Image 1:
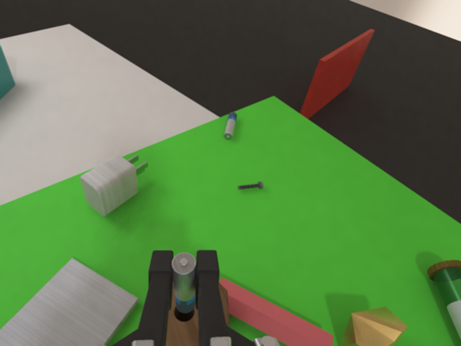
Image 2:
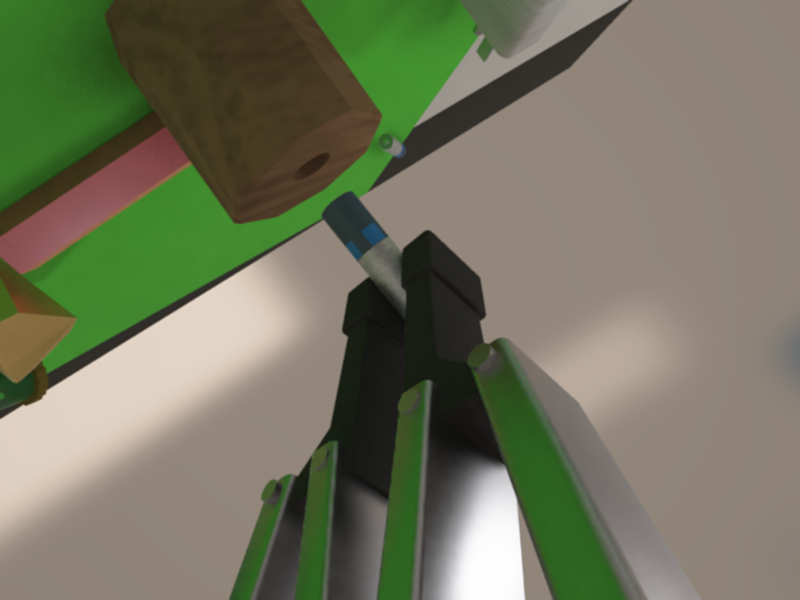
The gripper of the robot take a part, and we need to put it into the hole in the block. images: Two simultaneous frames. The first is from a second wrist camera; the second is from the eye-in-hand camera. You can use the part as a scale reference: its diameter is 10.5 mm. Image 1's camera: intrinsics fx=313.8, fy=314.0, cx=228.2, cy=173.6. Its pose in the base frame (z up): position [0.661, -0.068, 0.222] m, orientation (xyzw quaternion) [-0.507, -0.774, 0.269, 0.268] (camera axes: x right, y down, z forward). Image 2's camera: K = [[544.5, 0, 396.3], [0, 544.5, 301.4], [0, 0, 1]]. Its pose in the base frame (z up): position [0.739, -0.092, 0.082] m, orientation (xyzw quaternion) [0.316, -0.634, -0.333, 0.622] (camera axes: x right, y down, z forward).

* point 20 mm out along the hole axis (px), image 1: [186, 296]
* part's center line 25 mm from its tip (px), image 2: [396, 278]
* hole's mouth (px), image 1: [184, 311]
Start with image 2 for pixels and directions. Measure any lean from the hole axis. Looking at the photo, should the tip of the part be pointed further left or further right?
It should be pointed further right.
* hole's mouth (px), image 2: [311, 166]
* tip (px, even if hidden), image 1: [185, 303]
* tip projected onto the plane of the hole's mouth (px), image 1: [184, 311]
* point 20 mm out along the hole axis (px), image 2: [356, 229]
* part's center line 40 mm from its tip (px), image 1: [184, 267]
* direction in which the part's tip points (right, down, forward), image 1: [-0.08, 0.70, 0.71]
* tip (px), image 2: [336, 203]
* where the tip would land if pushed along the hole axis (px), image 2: [310, 167]
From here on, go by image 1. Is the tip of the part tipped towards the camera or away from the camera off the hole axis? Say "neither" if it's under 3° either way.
neither
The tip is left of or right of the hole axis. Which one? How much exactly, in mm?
right, 0.2 mm
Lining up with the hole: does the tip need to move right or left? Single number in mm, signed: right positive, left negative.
-0.2
